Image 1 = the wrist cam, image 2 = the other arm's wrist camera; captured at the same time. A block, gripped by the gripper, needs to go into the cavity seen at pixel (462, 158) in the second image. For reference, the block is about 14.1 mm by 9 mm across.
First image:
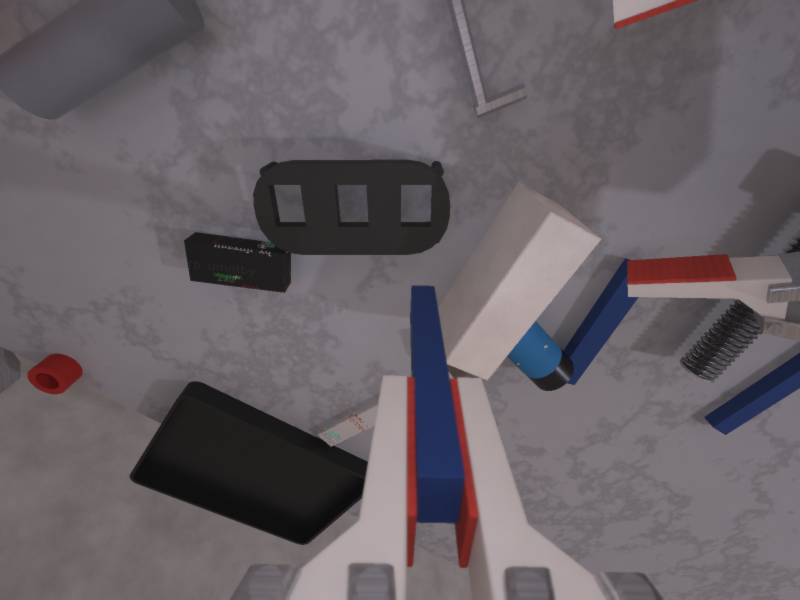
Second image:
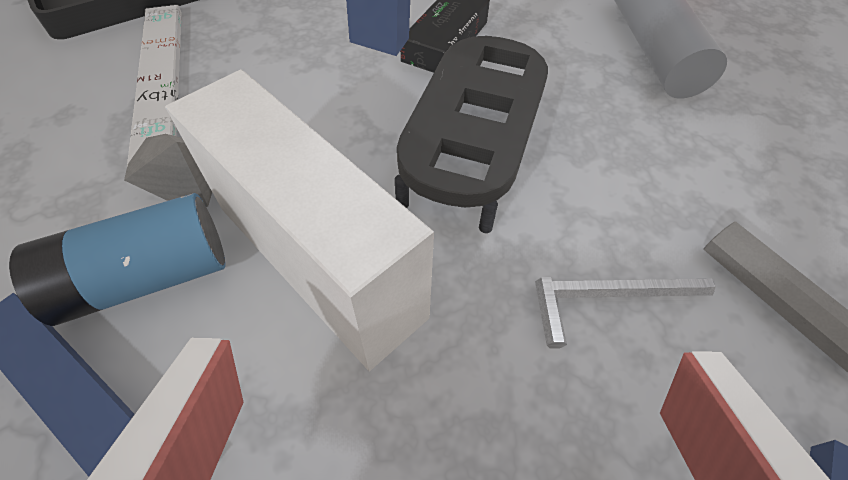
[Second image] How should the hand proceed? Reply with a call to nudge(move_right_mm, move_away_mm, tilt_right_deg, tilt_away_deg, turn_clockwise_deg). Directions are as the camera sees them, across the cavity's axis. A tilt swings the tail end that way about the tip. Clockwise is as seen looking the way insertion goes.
nudge(26.1, -6.8, -3, 1, -2)
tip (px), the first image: (421, 301)
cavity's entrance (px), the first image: (416, 206)
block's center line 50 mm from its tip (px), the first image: (429, 384)
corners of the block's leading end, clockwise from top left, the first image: (411, 285), (434, 285), (432, 317), (410, 316)
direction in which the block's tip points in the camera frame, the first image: [0.00, -0.44, 0.90]
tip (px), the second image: (379, 40)
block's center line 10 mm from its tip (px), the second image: (378, 6)
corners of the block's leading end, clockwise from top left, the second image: (363, 25), (408, 38), (396, 56), (349, 42)
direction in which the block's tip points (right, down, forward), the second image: [-0.06, 0.54, 0.84]
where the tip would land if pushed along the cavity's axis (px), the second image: (386, 143)
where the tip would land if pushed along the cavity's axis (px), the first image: (419, 260)
